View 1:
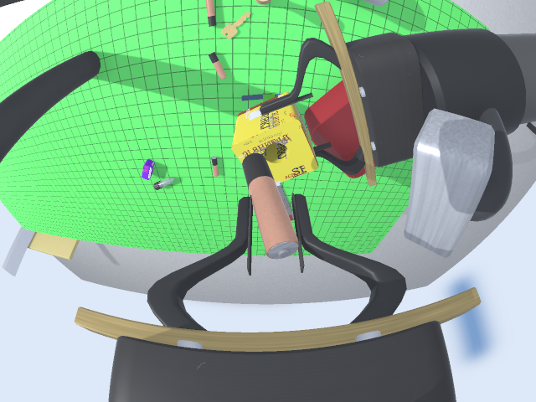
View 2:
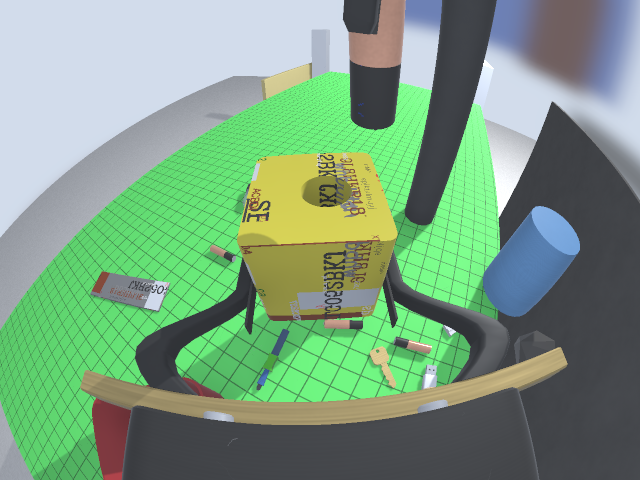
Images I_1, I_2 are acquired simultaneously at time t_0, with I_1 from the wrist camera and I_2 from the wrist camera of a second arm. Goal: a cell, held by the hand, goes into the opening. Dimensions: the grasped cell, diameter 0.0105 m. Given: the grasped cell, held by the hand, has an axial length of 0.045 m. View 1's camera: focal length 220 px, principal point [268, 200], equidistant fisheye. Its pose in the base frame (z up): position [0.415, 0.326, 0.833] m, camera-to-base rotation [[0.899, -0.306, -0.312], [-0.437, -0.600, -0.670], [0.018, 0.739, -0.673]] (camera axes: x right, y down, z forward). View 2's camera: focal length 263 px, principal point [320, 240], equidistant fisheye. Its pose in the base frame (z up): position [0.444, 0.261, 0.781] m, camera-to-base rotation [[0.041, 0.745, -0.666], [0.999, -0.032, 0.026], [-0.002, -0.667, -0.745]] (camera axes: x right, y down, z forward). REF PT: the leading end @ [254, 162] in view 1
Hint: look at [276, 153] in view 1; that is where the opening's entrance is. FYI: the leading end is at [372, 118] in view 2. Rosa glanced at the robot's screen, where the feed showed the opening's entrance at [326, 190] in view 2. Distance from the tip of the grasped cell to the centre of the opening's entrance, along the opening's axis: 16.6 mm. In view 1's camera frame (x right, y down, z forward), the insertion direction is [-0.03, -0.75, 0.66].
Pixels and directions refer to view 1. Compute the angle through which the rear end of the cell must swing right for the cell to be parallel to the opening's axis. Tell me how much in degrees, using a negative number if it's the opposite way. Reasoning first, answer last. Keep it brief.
Leading end at [254, 162]
30 mm back along its center line: [271, 215]
If it were straight, that would be at [252, 219]
The difference has a component of 19.2 px right
At about 2.98 px/mm, that's 19.2 / 2.98 = 6.4 mm
Its rear end leans asin(6.4 / 30) = 12° that way, so its leading end points left
Final answer: -12
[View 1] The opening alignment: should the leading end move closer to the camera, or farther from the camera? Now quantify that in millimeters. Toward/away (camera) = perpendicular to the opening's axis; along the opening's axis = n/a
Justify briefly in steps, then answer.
View 1: leading end at [254, 162], opening at [276, 153]
View 2: leading end at [372, 118], opening at [326, 190]
Let g be the gap along the axis, d the offset away from view 1's camera, and s the offset to the right in view 1
s ≈ -10.5 mm
In view 1 it looks 3.0 mm out along the axis: 0.6 g + 0.8 d + 0.06 s = 3.0
In view 2 it looks 11.2 mm across the axis (right is positive): -0.93 d - 0.37 s = 11.2
Solving: g = 16.5 mm, d = -7.9 mm
Final answer: farther, 7.9 mm
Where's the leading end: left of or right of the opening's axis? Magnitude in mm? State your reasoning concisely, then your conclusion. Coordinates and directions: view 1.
Leading end at [254, 162], opening at [276, 153]
Gap along the axis ≈ 16.6 mm
Pushed straight in, it lands at [254, 141]
Its miss has a component of 21.1 px left
Scale that way ≈ 2.01 px/mm
Offset = 21.1 / 2.01 = 10.5 mm
Final answer: left, 10.5 mm
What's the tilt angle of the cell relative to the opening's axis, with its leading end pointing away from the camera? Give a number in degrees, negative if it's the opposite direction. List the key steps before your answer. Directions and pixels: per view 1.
Leading end at [254, 162]
30 mm back along its center line: [271, 215]
If it were straight, that would be at [252, 219]
The difference has a component of 1.1 px closer to the camera
At about 1.79 px/mm, that's 1.1 / 1.79 = 0.6 mm
Its rear end leans asin(0.6 / 30) = 1° that way, so its leading end points farther from the camera
Final answer: 1
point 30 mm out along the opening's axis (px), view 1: [280, 197]
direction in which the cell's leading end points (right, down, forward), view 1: [-0.24, -0.71, 0.66]
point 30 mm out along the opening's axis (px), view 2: [324, 68]
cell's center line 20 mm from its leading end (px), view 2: [375, 38]
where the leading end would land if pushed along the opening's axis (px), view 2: [367, 175]
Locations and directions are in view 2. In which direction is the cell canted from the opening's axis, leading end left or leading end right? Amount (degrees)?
right, 2°
